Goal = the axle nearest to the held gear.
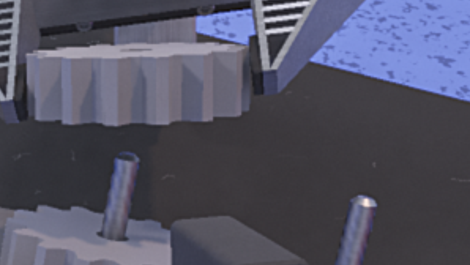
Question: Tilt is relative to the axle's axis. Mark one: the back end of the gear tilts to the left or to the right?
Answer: left
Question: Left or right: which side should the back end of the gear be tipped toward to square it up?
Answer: Right
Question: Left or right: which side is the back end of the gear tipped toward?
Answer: Left
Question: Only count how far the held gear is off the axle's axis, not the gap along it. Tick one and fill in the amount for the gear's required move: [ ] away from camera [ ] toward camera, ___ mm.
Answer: Toward camera, 4.7 mm
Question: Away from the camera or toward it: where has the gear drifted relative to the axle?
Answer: Away from it
